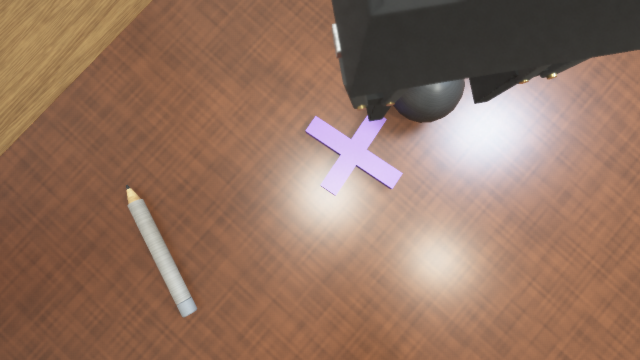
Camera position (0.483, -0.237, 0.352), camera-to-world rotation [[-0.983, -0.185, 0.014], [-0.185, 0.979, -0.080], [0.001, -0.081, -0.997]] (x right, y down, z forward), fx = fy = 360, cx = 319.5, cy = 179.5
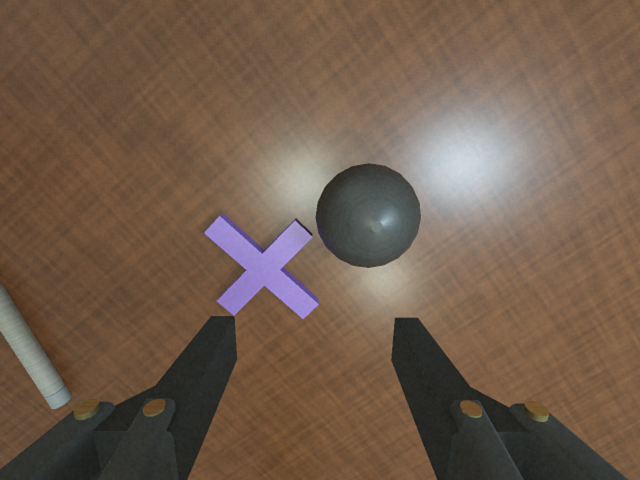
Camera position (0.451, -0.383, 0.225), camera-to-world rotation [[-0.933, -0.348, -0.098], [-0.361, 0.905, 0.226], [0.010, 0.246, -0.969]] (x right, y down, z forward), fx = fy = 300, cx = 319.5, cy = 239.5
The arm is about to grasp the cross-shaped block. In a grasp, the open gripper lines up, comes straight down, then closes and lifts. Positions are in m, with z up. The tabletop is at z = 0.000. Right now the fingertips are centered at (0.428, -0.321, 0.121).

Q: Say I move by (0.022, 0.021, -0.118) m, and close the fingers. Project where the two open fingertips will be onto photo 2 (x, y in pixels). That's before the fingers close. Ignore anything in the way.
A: (240, 266) and (318, 267)

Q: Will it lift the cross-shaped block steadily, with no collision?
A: No

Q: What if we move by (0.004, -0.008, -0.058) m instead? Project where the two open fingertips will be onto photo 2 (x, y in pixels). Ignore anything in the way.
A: (259, 266) and (366, 267)

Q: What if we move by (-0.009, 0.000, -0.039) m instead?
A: (273, 302) and (391, 303)

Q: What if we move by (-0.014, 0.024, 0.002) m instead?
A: (249, 401) and (400, 402)

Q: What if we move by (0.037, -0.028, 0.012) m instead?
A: (141, 250) and (334, 252)

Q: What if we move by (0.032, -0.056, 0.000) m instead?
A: (193, 169) and (376, 171)

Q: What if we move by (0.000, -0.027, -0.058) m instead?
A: (277, 239) and (387, 240)

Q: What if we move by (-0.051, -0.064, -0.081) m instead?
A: (380, 204) and (477, 206)

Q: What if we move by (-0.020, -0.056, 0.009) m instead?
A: (341, 230) and (528, 232)
